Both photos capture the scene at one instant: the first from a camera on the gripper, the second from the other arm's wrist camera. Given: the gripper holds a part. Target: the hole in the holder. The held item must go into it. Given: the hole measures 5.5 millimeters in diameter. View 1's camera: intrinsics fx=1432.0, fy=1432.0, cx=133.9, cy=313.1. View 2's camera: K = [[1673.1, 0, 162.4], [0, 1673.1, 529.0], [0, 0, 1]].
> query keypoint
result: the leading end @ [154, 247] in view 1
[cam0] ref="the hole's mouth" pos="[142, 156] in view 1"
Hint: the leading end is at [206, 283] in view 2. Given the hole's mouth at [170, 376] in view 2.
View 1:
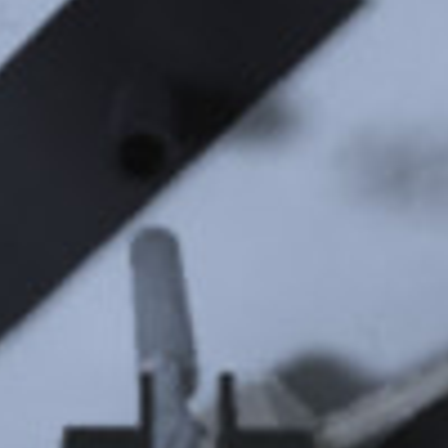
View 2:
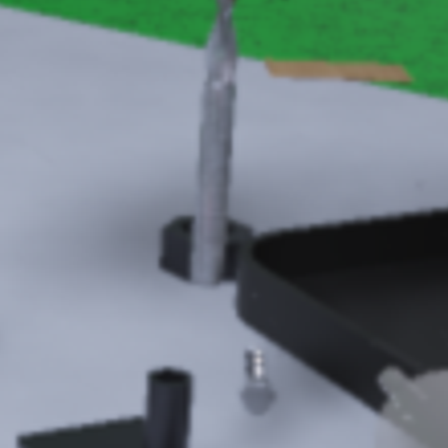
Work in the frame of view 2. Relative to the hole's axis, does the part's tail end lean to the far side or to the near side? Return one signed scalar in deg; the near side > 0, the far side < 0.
-3
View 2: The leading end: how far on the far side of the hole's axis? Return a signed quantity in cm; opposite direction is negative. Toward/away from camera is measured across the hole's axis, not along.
0.0
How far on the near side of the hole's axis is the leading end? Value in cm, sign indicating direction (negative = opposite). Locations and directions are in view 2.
0.0
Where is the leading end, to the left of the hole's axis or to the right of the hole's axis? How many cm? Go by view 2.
Right, 0.5 cm
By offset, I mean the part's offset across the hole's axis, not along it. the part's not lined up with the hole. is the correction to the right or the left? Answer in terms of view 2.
to the left
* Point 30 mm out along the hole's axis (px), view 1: [136, 250]
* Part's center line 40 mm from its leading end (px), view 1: [173, 423]
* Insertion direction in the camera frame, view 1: [0.02, -0.39, 0.92]
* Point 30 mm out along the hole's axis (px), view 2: [180, 202]
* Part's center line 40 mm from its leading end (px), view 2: [223, 30]
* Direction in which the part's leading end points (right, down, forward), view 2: [-0.05, 0.90, 0.44]
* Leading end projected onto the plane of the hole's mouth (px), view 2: [199, 378]
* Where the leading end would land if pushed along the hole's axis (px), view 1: [156, 196]
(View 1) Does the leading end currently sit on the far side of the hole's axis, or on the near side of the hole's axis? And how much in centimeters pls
Far side, 0.5 cm
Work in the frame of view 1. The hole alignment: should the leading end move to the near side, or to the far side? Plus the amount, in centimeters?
Near side, 0.5 cm
